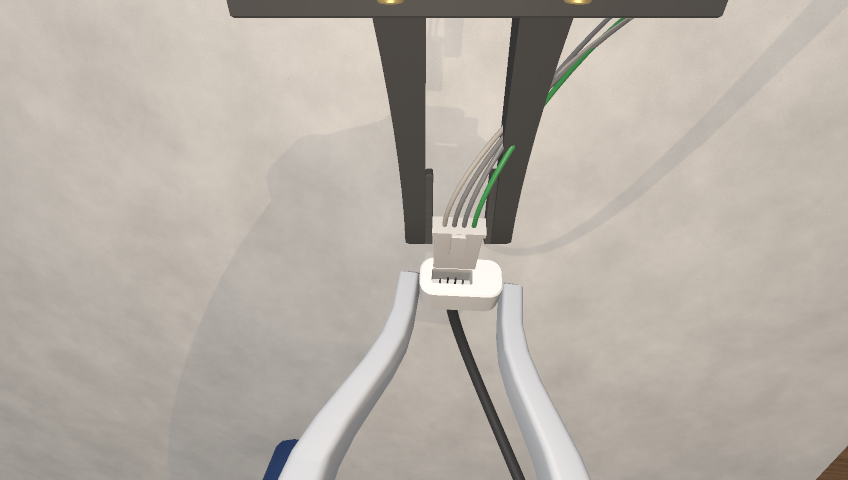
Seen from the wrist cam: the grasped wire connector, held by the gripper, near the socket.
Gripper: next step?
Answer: It's lined up and straight, so push it straight in.
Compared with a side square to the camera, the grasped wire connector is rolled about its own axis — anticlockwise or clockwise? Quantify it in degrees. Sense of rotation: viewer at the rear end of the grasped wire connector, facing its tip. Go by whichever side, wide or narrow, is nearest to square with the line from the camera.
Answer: 6° anticlockwise
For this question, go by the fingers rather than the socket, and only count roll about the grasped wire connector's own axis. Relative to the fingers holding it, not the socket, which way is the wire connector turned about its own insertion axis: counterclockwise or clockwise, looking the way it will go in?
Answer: Clockwise
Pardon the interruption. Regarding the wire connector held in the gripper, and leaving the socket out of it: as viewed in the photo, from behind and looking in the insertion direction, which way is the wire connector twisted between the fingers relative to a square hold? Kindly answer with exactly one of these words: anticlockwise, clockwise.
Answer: clockwise
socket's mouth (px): (452, 276)
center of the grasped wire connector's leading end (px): (454, 261)
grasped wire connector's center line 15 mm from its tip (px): (456, 242)
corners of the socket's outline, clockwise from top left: (432, 268), (472, 269), (472, 284), (431, 282)
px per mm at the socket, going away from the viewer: 2.4
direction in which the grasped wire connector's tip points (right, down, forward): [0.00, 0.48, 0.88]
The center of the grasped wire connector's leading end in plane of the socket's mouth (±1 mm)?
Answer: no
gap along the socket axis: 12.6 mm
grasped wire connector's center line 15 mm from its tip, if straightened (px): (457, 242)
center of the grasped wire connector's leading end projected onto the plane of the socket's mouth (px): (452, 276)
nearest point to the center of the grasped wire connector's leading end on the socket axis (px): (454, 262)
